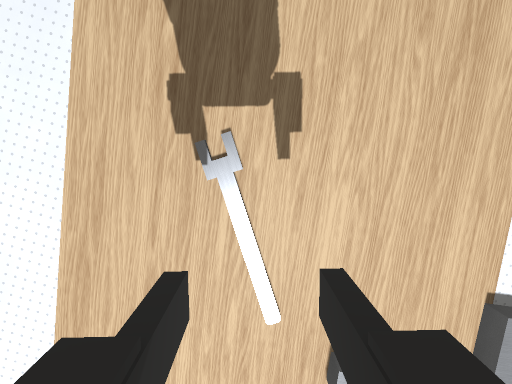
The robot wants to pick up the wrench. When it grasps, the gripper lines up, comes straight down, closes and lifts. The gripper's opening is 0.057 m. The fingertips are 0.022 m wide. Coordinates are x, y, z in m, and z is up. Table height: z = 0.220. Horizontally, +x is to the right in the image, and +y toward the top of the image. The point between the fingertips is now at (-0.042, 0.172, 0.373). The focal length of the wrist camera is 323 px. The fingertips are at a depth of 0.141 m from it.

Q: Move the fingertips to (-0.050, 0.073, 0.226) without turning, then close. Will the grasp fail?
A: Yes.
